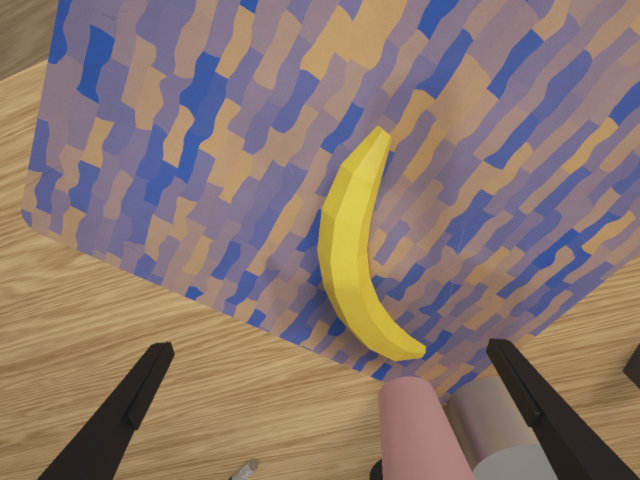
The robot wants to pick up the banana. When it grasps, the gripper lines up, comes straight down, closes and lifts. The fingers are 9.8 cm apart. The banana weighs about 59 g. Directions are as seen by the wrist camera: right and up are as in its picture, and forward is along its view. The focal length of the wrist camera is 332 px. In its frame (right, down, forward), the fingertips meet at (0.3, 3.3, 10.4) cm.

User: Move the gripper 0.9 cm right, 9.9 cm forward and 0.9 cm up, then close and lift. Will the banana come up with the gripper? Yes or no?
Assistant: Yes
